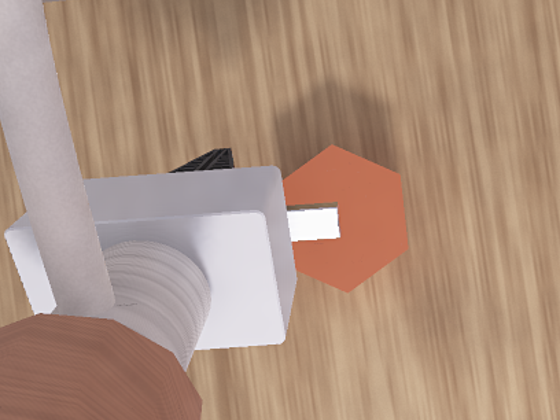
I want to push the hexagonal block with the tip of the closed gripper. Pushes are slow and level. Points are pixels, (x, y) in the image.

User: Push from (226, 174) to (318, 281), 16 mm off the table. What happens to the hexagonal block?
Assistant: It slides, and turns counterclockwise by about 30° (seen from above).
